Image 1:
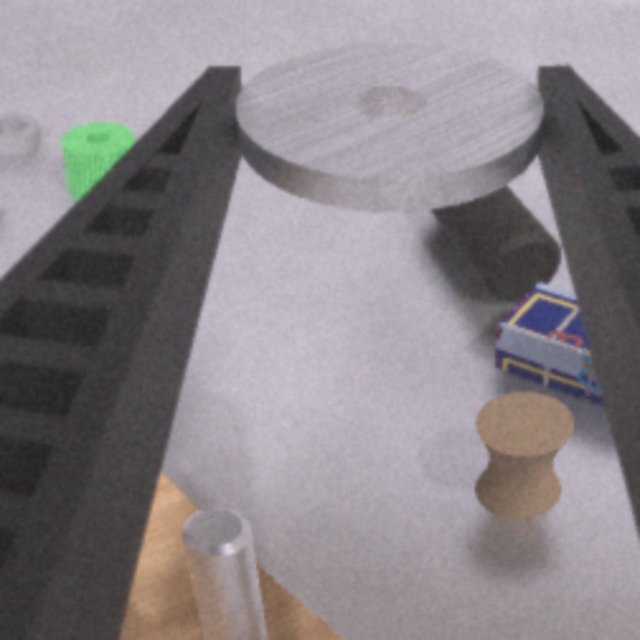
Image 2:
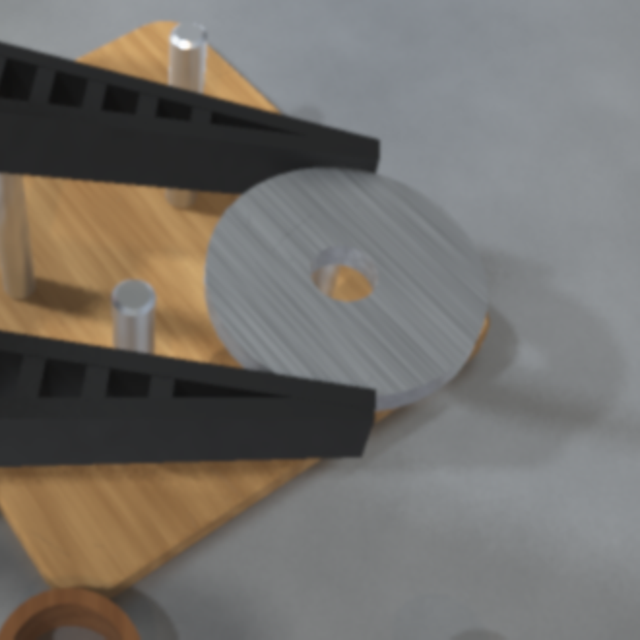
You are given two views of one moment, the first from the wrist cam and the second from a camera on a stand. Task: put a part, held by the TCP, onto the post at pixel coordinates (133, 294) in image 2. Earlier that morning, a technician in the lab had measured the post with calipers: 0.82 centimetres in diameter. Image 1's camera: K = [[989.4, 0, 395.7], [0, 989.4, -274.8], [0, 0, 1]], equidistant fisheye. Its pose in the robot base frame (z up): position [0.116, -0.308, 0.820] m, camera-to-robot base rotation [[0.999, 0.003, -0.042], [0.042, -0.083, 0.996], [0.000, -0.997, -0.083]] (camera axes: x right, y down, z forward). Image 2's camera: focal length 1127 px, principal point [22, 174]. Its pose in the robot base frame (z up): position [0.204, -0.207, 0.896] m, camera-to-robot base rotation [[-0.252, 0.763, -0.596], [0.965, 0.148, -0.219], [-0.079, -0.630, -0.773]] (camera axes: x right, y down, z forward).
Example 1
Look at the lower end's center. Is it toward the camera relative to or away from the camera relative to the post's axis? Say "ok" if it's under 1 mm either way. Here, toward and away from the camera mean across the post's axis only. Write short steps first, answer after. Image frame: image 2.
Image 2: lower end at [339, 291], post at [133, 294]
Image 1: lower end at [389, 133], post at [215, 526]
Let g be the gap along the axis, d the offset away from image 2's camera, and s the offset to the right in image 2
s ≈ 32.1 mm
In image 2 it looks 0.6 mm out along the axis: 0.54 g + 0.83 d - 0.12 s = 0.6
In image 1 it looks 27.8 mm across the axis (right is positive): -0.97 d + 0.24 s = 27.8
Solving: g = 40.1 mm, d = -20.7 mm
=> Toward
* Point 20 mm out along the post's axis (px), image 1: [197, 416]
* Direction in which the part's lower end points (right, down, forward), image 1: [0.00, 1.00, 0.08]
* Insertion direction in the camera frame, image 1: [0.00, 1.00, 0.08]
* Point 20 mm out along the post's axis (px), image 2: [133, 230]
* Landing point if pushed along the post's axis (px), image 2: [306, 420]
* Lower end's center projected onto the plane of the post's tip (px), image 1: [390, 366]
